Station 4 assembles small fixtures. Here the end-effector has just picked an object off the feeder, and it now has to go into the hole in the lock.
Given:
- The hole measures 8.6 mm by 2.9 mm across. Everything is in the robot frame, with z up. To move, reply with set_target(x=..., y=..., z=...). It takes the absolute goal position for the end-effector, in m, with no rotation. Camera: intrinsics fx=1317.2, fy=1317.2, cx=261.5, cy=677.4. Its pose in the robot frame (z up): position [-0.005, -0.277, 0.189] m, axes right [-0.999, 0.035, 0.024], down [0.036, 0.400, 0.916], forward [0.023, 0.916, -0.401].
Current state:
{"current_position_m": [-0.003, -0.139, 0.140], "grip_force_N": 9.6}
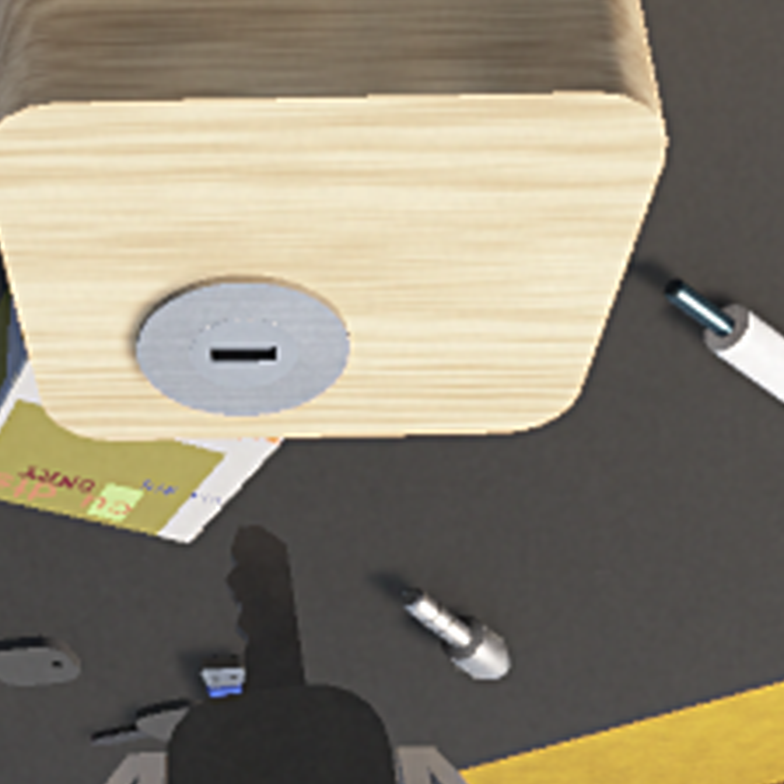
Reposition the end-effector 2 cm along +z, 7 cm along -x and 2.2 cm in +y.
set_target(x=-0.073, y=-0.117, z=0.160)
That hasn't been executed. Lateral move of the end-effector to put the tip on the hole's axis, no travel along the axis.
set_target(x=-0.003, y=-0.136, z=0.140)
